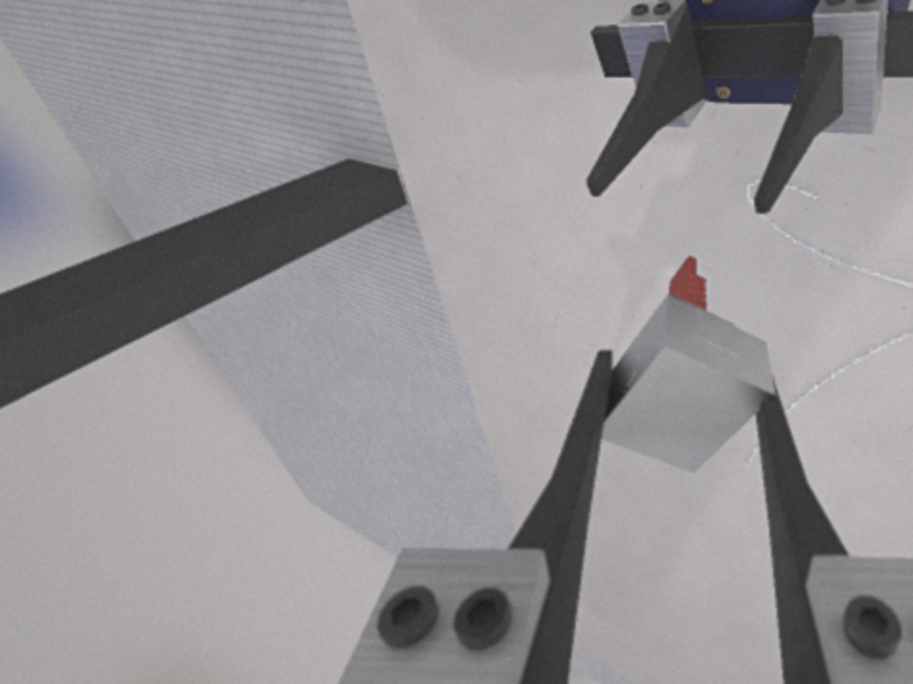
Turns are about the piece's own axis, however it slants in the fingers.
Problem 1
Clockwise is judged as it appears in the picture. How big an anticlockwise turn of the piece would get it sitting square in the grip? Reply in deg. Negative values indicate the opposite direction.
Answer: 30
